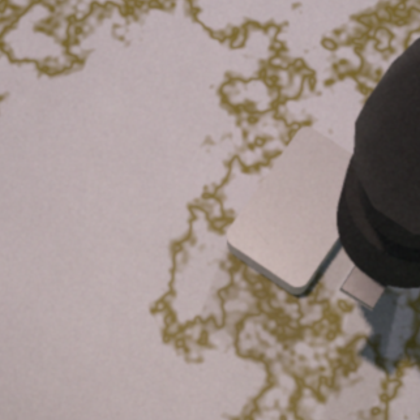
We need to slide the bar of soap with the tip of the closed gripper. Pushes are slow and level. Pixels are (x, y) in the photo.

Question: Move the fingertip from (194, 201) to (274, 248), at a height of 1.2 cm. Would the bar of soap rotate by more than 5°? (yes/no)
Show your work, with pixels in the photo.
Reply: In the photo, it goes mostly right.
The center of mass is at (301, 210).
The push's line passes below the center of mass.
Pushing right, below the center of mass, turns it counterclockwise.
Answer: yes
